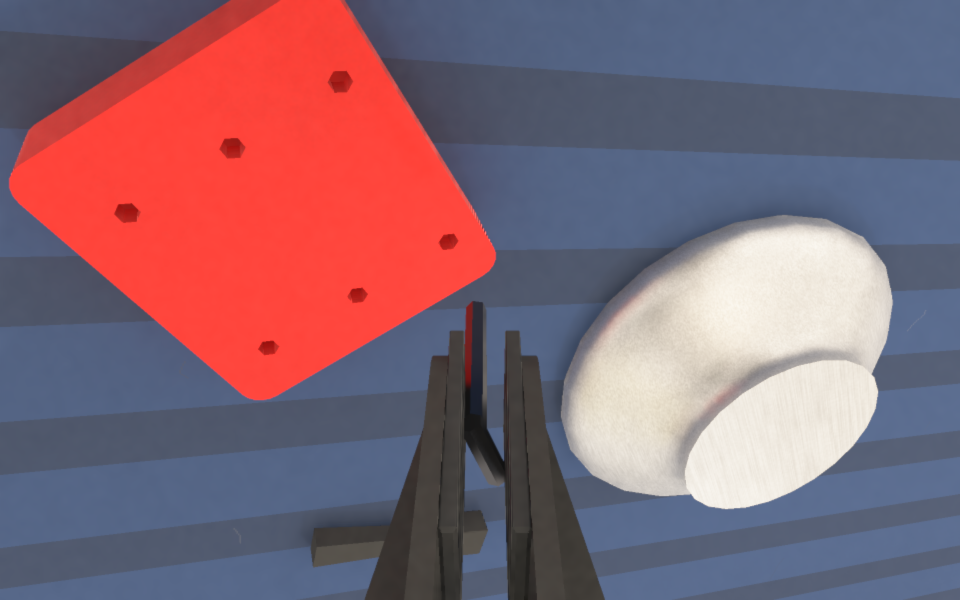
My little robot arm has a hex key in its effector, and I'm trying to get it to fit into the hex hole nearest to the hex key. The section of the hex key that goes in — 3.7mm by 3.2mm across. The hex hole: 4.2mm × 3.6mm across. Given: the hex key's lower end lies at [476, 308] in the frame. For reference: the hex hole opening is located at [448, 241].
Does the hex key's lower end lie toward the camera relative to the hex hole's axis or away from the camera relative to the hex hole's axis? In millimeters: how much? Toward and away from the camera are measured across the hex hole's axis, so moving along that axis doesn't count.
2.7 mm away
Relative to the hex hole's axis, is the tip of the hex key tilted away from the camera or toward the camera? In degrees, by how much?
8° away
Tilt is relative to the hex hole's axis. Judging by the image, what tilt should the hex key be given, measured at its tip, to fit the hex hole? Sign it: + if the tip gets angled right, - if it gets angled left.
-14°
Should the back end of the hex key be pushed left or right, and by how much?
Right, 14°
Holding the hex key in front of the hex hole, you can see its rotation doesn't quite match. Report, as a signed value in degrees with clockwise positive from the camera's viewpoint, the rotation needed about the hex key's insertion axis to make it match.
-7 degrees
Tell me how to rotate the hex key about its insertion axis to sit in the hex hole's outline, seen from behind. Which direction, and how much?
Counterclockwise, 7 degrees
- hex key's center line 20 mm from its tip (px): [475, 383]
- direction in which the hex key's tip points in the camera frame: [0.00, -0.58, 0.81]
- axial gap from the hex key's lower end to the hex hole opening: 17.8 mm
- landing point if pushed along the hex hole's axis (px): [451, 252]
